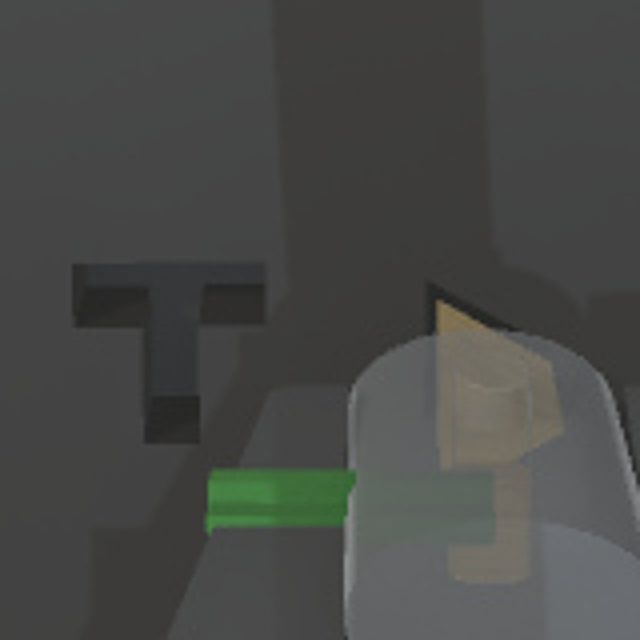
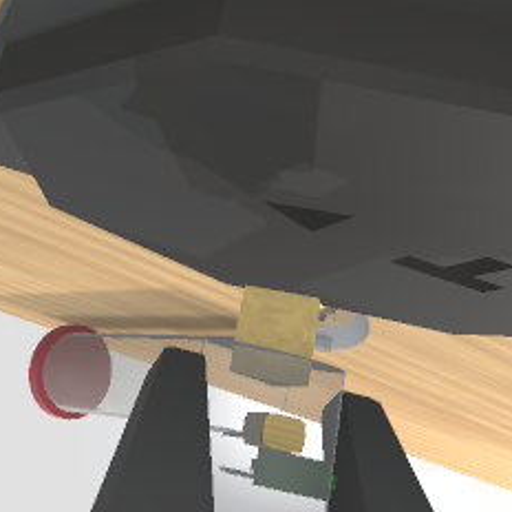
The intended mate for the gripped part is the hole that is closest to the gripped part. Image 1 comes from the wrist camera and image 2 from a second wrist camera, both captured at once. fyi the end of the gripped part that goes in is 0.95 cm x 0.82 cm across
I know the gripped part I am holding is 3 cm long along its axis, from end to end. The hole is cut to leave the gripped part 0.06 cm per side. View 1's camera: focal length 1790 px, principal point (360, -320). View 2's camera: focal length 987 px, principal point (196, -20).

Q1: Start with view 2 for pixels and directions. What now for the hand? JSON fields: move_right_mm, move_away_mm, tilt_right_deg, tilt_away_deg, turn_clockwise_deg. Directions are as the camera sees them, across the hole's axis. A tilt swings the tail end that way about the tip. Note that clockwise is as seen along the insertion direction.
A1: {"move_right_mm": 1.3, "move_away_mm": -3.9, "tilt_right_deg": -1, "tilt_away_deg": -2, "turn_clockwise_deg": 0}
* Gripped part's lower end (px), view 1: (475, 360)
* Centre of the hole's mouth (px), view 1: (468, 349)
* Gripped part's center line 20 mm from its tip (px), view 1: (494, 513)
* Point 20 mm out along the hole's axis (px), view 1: (493, 497)
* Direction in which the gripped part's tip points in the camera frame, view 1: [0.00, -0.10, 1.00]
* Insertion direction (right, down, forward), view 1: [-0.03, -0.13, 0.99]
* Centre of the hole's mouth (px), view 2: (308, 216)
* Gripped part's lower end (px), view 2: (284, 295)
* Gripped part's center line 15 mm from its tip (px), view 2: (263, 425)
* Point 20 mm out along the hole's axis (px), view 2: (280, 384)
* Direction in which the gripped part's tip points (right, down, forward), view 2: [0.20, -0.88, 0.44]
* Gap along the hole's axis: 9.3 mm
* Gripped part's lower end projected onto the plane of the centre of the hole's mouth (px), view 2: (297, 223)
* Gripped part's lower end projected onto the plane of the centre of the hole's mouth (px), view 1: (464, 300)
